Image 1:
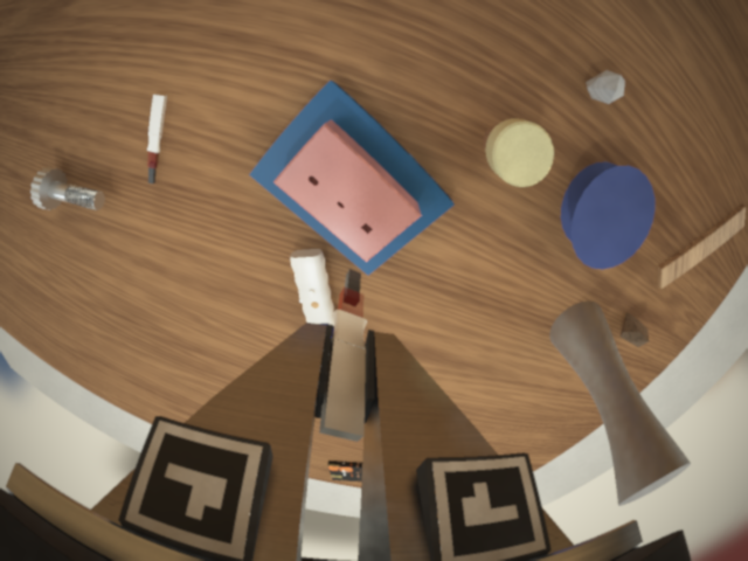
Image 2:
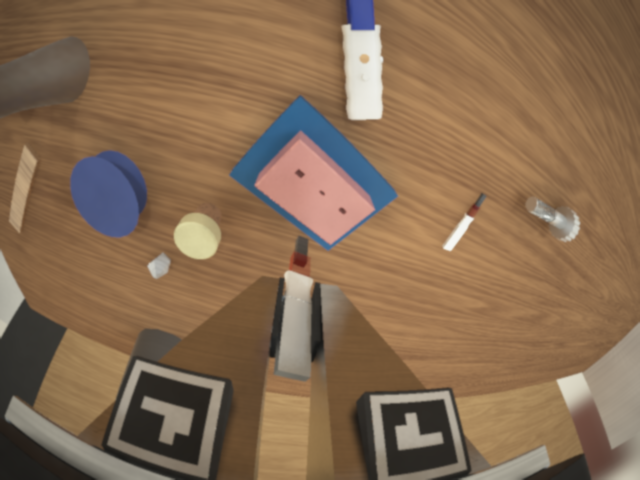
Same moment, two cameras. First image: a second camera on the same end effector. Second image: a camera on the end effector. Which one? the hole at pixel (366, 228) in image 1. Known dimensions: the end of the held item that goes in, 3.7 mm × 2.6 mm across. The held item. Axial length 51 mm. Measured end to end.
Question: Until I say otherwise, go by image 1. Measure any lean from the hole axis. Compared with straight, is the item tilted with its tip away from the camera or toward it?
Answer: It's tilted with its tip toward the camera.
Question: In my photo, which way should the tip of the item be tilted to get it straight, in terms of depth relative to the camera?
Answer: Away from the camera
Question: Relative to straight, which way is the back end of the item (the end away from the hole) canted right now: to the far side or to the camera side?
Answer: Far side
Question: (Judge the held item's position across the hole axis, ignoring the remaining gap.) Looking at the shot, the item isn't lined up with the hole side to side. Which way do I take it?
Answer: Right
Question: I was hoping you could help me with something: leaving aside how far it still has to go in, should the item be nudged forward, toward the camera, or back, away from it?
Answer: back
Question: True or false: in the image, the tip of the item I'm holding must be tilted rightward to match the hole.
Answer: True
